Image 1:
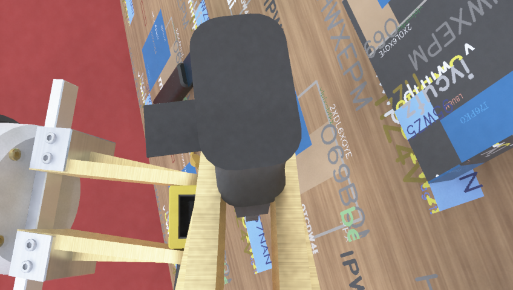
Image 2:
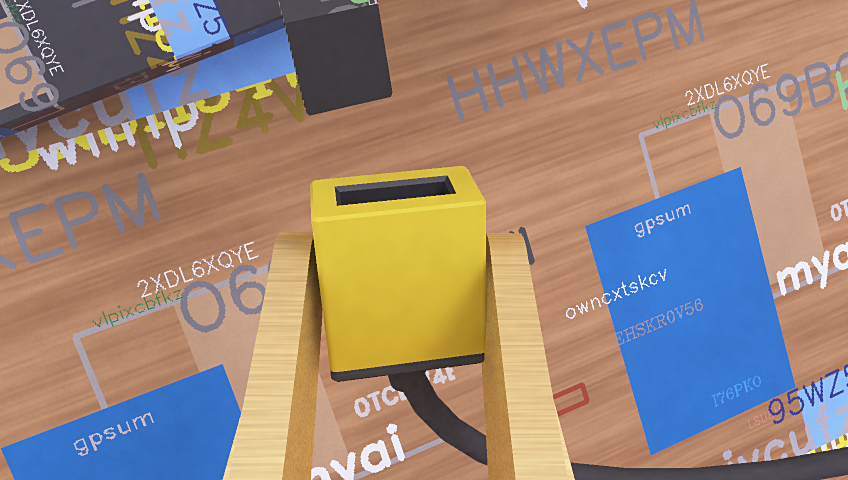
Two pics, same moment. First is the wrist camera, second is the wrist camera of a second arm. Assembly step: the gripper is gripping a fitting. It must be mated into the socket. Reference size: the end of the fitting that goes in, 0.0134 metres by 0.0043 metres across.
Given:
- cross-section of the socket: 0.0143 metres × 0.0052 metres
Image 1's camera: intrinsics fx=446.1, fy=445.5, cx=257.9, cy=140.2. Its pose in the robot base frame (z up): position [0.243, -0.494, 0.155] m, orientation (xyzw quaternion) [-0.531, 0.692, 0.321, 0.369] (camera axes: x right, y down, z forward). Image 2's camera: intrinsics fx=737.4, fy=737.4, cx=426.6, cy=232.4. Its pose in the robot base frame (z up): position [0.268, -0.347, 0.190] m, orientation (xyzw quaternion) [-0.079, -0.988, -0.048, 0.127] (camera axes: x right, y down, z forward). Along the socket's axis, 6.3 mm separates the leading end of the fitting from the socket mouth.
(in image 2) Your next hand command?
Tilt the fitting's tail end 5 degrees right and 9 degrees farther from the camera, pivoting on its leading end. Turn it 6 degrees clockwise, as seen from its tail end. Shift the fitting 5.5 mm right and 21.3 mm closer to the camera. Then slide it straight in.

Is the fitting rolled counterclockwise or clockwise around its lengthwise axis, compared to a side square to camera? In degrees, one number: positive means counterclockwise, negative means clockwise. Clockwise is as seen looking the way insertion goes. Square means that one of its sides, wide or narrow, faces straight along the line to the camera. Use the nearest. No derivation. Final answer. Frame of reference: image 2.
5

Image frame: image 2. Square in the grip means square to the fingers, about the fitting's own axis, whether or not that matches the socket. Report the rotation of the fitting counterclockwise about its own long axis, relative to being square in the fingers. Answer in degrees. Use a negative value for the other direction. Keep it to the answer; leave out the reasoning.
7
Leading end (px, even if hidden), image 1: x=249, y=202
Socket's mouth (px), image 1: x=187, y=216
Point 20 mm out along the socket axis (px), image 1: x=188, y=214
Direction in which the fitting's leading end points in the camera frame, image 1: [-0.01, 0.30, 0.96]
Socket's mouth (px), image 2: x=394, y=189
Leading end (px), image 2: x=348, y=100
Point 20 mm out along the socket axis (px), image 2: x=384, y=37
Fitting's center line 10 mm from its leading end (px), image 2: x=335, y=38
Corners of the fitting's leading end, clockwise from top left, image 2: x=305, y=104, x=385, y=86, x=390, y=96, x=309, y=115
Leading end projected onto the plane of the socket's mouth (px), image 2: x=351, y=139
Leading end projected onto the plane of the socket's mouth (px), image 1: x=247, y=203
